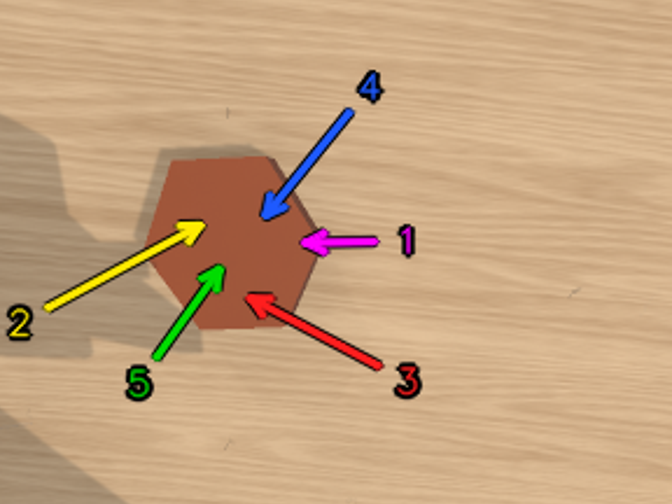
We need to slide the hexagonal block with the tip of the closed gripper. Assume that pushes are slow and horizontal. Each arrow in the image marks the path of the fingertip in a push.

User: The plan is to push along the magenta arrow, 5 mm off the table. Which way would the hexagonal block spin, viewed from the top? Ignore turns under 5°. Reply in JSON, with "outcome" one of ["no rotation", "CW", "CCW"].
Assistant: {"outcome": "no rotation"}
